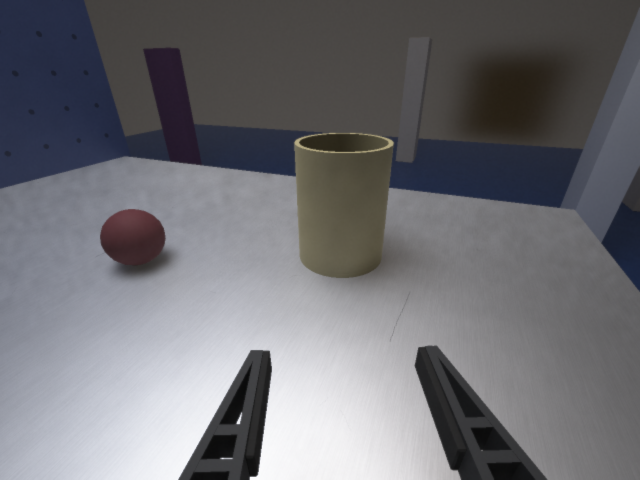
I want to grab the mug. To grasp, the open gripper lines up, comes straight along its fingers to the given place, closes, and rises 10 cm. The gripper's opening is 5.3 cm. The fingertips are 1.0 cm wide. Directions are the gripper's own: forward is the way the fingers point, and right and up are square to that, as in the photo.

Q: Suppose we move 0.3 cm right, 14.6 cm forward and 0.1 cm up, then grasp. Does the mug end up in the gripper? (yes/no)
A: no

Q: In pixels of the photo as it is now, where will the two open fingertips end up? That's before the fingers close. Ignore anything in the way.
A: (296, 204) and (364, 203)

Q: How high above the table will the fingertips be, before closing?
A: 5.5 cm

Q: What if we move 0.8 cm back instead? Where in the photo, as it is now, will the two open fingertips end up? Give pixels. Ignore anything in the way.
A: (268, 379) and (423, 375)

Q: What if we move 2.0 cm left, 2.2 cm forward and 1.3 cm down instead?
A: (234, 340) and (353, 337)

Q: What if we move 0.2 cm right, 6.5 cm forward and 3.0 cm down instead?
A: (290, 304) and (379, 302)

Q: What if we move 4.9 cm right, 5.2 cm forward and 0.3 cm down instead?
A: (377, 279) and (478, 277)
